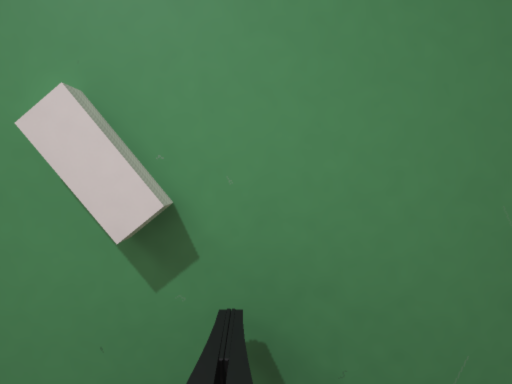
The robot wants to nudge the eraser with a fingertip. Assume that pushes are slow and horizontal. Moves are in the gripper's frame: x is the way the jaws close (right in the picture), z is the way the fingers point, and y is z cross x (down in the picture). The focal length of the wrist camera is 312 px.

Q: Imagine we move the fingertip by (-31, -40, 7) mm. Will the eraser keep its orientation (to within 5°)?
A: Yes.

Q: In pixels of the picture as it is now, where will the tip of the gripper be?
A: (143, 213)

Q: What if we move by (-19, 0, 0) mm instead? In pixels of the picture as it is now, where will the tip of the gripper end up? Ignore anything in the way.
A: (179, 326)

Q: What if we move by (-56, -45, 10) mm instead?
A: (72, 197)
